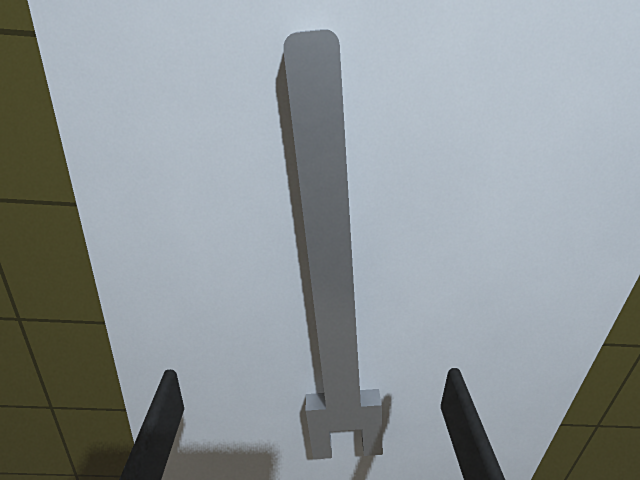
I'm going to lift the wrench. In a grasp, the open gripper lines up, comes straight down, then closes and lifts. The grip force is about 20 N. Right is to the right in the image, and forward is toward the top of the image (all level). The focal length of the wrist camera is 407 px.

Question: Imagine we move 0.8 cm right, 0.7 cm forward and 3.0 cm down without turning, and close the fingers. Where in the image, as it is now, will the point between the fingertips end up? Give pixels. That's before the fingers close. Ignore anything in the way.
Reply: (333, 310)

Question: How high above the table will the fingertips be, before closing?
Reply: 0.5 cm

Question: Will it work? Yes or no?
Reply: Yes
